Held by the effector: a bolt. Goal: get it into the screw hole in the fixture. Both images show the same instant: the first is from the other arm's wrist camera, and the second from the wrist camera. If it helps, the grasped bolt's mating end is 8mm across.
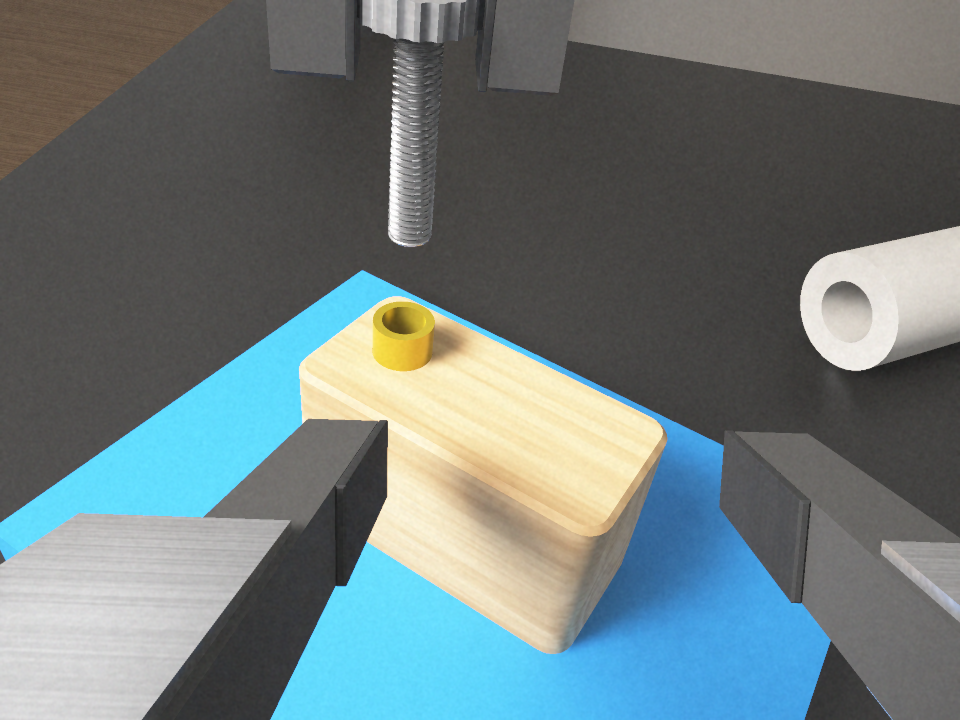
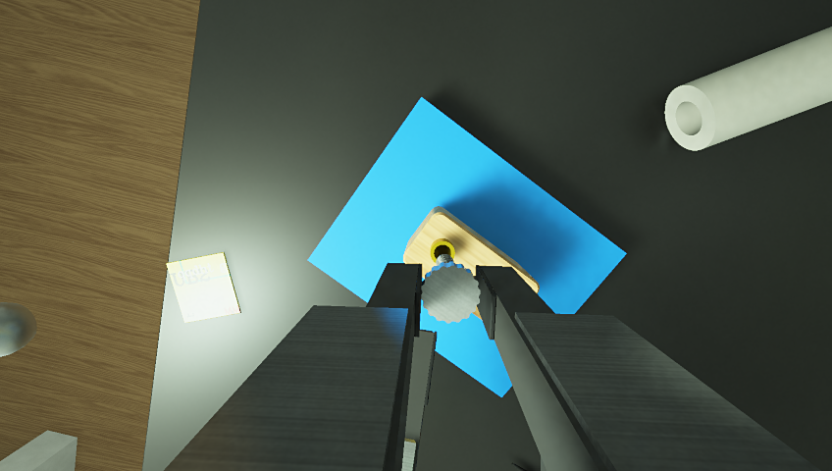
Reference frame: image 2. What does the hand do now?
It's lined up and straight, so push it straight in.
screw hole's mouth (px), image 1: (403, 320)
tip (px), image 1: (409, 235)
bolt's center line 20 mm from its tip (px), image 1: (414, 133)
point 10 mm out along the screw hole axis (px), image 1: (405, 279)
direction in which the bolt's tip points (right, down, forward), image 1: [-0.10, 0.75, 0.66]
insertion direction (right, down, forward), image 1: [-0.10, 0.75, 0.66]
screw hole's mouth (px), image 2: (442, 253)
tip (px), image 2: (444, 262)
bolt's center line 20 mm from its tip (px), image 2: (447, 274)
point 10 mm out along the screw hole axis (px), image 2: (443, 257)
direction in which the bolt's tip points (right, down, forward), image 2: [0.04, -0.16, 0.99]
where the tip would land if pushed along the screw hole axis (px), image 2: (443, 253)
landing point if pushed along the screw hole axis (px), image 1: (405, 320)
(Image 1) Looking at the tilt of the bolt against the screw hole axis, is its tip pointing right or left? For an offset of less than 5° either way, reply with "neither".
neither
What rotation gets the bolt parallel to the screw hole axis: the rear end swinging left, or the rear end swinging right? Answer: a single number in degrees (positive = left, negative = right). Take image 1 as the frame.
-0.1
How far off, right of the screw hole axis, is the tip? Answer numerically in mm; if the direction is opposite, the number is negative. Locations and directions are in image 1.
0
